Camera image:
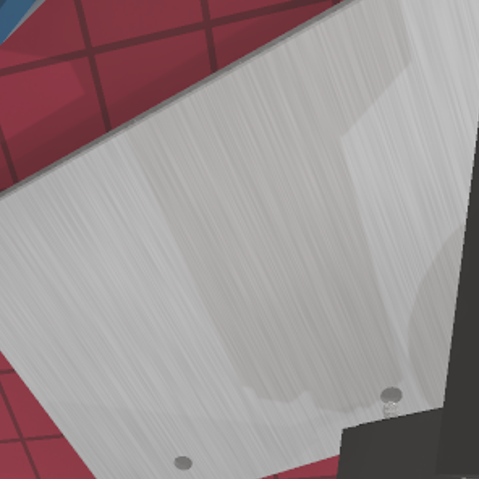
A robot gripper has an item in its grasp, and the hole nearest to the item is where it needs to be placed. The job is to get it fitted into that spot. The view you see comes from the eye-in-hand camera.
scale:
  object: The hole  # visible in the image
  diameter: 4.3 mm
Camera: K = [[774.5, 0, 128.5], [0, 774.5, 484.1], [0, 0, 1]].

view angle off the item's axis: 37°
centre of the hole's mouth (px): (391, 395)
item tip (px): (389, 407)
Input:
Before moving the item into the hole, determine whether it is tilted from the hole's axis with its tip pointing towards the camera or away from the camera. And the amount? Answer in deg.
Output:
Can't tell exactly from this view: probably between 24° towards and 11° away. I'd look again from closer, or from another side.
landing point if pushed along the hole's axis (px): (387, 397)
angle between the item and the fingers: 41°
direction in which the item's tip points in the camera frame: [0.10, -0.66, 0.75]
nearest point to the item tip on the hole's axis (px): (393, 406)
